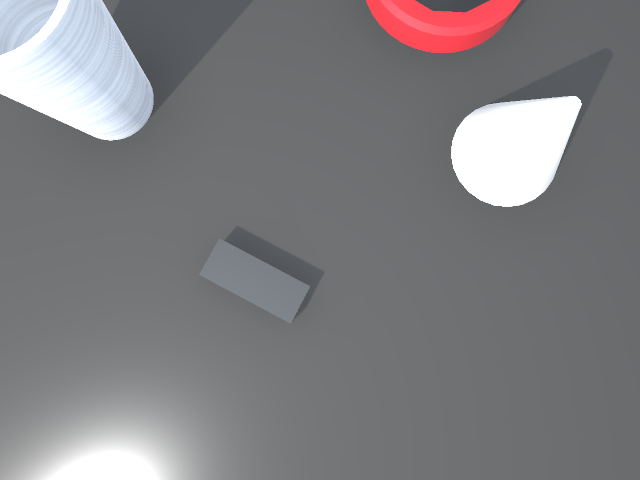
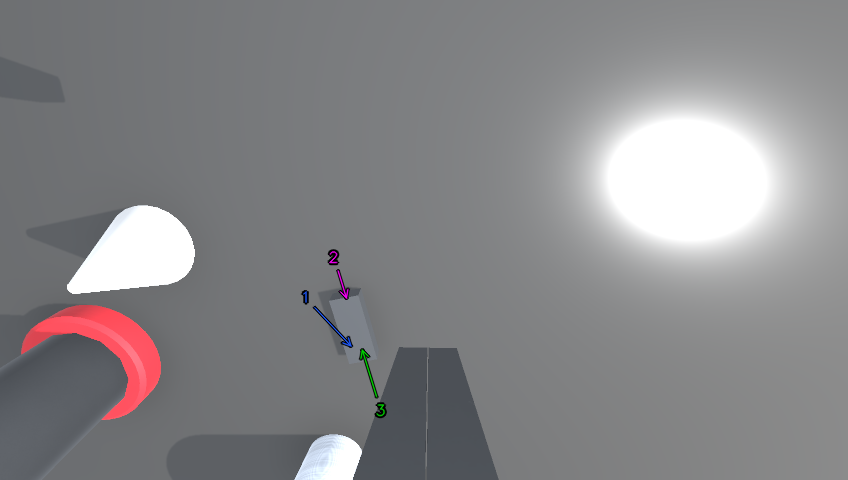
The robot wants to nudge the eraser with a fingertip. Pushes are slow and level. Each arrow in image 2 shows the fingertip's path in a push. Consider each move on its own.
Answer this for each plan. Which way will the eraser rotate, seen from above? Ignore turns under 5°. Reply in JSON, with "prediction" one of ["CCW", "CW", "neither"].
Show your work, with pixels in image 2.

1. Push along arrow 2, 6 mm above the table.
Center of mass: (355, 326)
Path: (338, 270) to (346, 297)
The line of the push goes through the center of mass.
That leaves almost no lever to turn it.
Answer: {"prediction": "neither"}

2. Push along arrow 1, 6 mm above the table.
Center of mass: (355, 326)
Path: (314, 307) to (350, 345)
Looking along the push, its line passes 13 mm right of the center of mass.
Pushing on the right turns it counterclockwise.
Answer: {"prediction": "CCW"}
